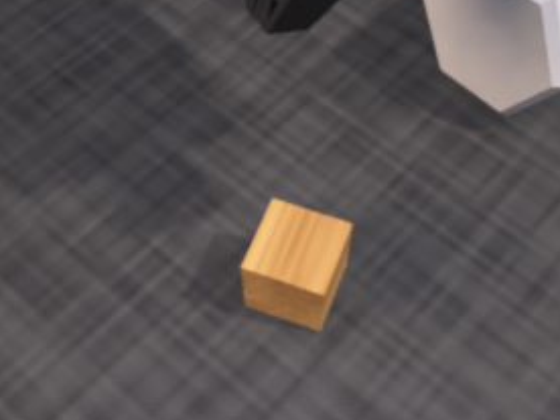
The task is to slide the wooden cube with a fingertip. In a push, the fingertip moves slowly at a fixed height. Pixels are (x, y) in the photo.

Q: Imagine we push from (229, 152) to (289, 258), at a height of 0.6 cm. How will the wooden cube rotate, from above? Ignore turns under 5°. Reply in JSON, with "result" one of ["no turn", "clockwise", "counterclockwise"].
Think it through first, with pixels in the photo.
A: In the photo, it goes mostly down.
The center of mass is at (297, 266). Projected to the push's height, it's at (296, 274).
The push's line passes through the center of mass.
Pushing down, through the center of mass, slides it with almost no turn.
Answer: {"result": "no turn"}
